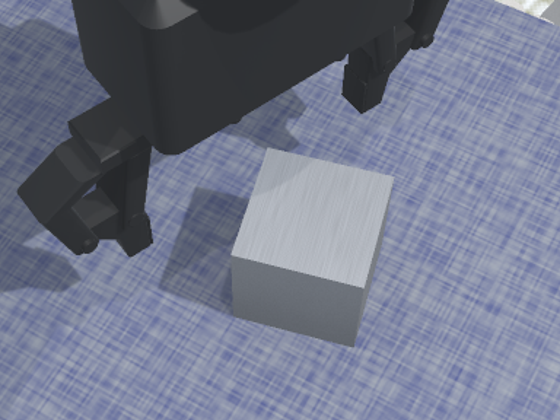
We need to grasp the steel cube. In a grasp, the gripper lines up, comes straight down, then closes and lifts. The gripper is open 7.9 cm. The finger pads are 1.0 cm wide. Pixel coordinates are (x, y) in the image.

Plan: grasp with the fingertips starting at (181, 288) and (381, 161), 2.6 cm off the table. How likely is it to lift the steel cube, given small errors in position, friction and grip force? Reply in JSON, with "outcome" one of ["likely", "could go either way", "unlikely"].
{"outcome": "could go either way"}
